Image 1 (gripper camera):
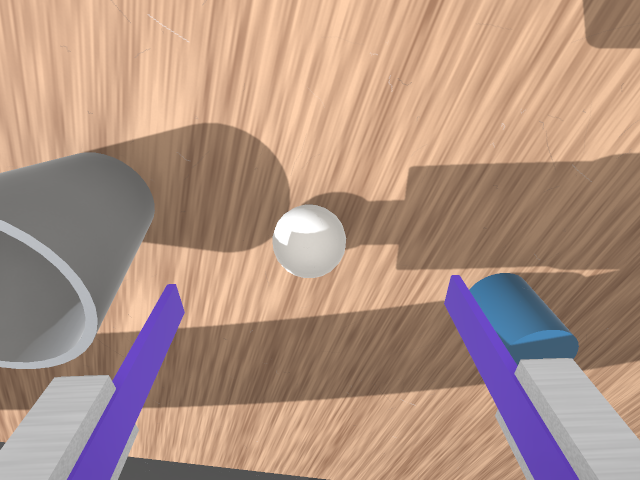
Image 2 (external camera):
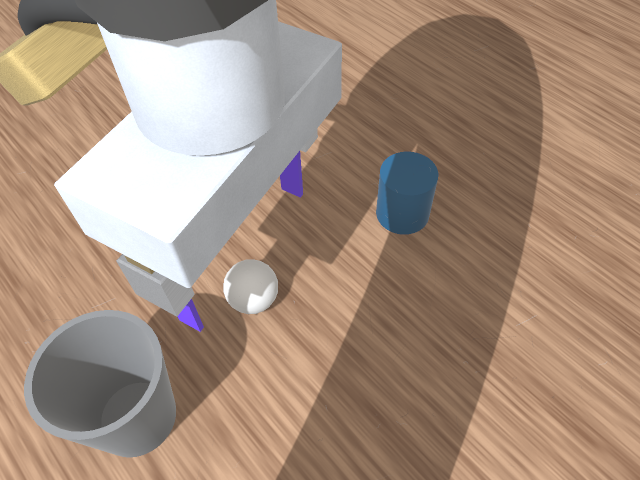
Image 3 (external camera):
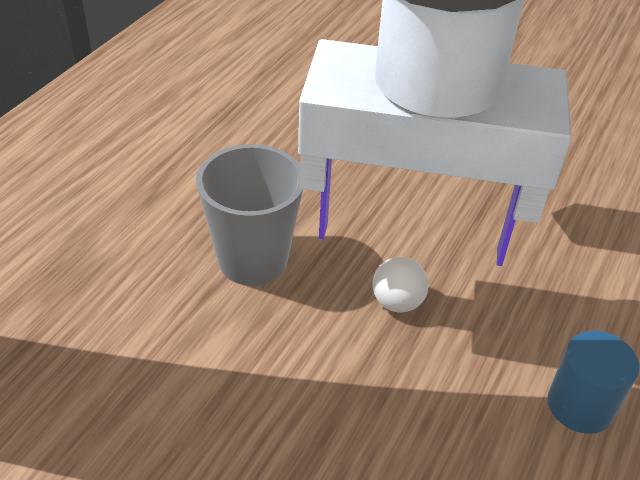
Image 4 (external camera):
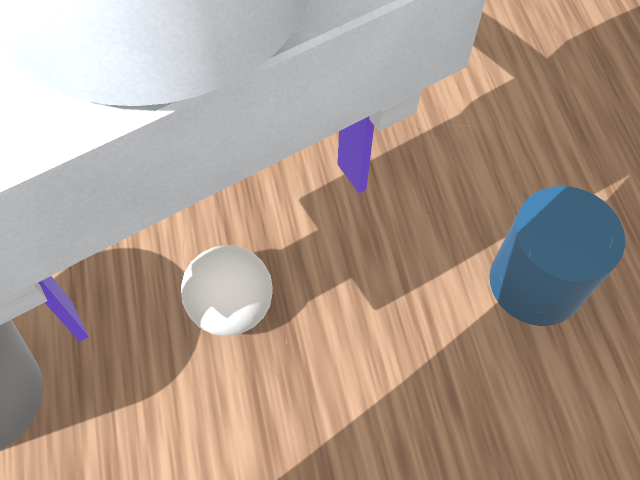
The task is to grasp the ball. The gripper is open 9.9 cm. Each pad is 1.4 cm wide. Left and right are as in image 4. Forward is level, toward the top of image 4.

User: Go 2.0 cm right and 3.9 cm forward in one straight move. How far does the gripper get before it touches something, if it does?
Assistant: All the way
